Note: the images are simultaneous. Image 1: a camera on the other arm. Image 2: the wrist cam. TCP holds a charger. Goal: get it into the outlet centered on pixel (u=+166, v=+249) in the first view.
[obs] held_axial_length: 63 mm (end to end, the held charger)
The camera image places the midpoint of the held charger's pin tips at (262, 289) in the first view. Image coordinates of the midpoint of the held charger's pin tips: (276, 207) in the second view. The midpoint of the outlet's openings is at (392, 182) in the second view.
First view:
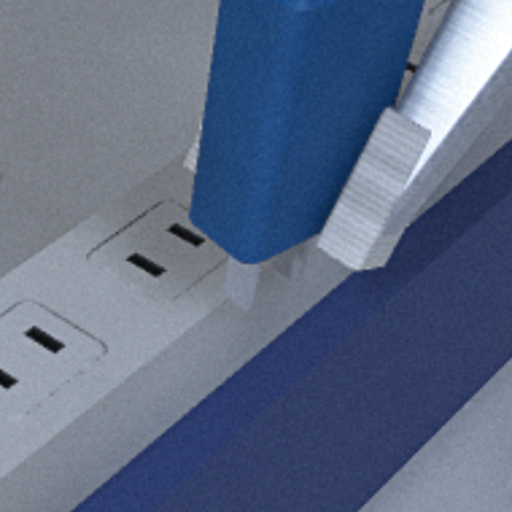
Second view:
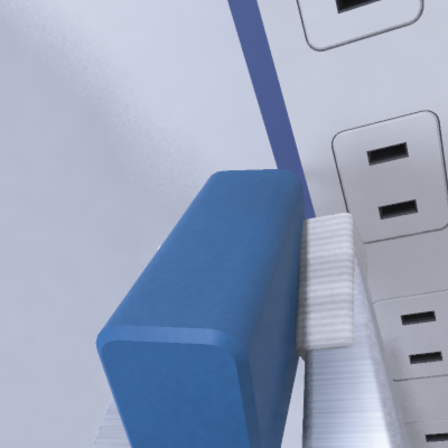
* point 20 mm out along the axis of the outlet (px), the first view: (175, 161)
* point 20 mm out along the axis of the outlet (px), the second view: (397, 225)
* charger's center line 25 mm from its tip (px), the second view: (252, 268)
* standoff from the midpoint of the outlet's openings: 5 mm
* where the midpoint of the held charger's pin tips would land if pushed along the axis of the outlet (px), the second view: (280, 197)
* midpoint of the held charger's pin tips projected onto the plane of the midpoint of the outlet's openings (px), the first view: (258, 311)

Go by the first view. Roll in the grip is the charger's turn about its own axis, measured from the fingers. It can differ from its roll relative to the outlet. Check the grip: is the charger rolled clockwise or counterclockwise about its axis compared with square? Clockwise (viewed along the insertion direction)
clockwise

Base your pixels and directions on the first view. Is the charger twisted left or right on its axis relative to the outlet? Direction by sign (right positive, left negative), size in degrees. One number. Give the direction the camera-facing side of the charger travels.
-11

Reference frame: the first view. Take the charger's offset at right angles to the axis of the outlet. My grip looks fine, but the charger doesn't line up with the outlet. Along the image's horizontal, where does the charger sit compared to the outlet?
To the right of it.

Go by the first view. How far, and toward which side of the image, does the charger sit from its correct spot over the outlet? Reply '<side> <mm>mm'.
right 19mm

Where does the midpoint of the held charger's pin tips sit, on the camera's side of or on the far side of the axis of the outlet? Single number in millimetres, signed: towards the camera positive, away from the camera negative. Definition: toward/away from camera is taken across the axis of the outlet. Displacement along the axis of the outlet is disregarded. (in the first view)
15

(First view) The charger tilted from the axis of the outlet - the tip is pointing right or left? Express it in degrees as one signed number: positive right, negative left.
-1

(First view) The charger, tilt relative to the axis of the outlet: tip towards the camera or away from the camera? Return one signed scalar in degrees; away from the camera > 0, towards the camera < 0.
1

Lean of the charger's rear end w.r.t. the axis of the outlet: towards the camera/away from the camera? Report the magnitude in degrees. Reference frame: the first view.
1° towards
